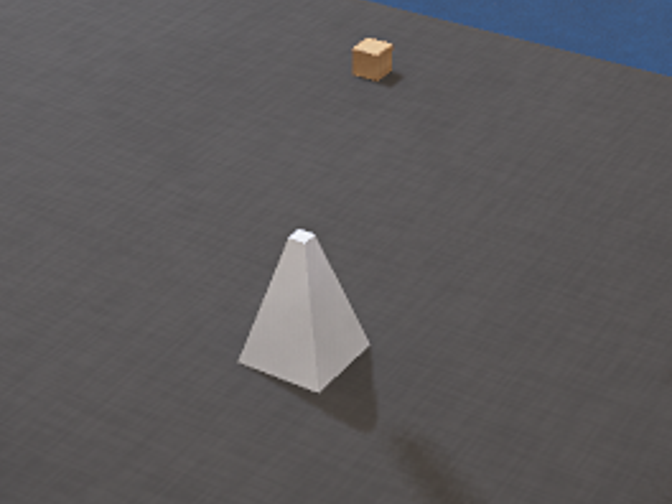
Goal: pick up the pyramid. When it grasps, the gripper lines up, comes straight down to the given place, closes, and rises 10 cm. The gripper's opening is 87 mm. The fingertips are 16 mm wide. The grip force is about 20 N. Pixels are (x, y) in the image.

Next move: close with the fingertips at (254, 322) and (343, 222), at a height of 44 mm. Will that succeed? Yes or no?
Yes
